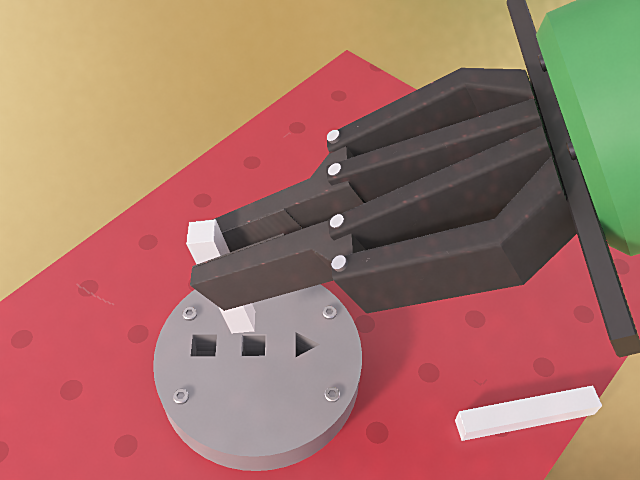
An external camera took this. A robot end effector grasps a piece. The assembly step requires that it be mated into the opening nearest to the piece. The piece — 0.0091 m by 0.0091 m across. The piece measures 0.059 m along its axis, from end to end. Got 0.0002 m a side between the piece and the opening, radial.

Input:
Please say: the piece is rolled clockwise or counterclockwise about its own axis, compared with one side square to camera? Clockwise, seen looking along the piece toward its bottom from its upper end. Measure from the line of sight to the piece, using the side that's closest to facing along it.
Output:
Clockwise
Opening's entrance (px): [253, 344]
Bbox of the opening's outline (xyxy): [241, 334, 265, 355]
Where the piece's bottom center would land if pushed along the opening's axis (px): [247, 345]
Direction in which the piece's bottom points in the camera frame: [0.15, 0.60, 0.79]

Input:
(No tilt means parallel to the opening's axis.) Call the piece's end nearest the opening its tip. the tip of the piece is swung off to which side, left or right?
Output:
right

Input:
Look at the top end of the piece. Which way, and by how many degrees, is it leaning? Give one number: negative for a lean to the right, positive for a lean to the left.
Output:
+9°
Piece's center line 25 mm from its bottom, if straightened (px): [239, 288]
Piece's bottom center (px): [243, 322]

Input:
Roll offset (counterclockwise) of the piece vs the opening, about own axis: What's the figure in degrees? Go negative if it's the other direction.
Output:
0

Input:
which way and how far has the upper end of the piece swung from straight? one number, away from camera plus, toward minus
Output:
+3°

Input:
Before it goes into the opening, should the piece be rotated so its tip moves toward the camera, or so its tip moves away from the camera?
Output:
It should be rotated so its tip moves away from the camera.
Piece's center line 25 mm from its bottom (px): [227, 288]
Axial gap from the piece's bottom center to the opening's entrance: 19.1 mm
